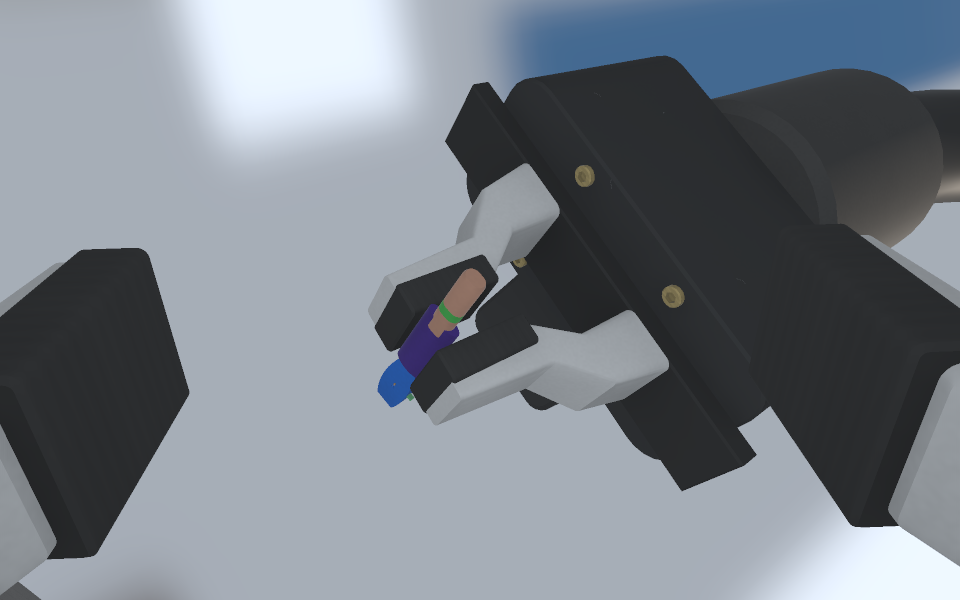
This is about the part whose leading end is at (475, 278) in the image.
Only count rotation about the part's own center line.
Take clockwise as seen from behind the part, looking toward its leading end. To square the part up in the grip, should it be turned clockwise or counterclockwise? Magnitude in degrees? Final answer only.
counterclockwise, 9°
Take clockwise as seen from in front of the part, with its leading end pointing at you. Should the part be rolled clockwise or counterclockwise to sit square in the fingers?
clockwise
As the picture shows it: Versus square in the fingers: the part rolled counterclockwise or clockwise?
counterclockwise
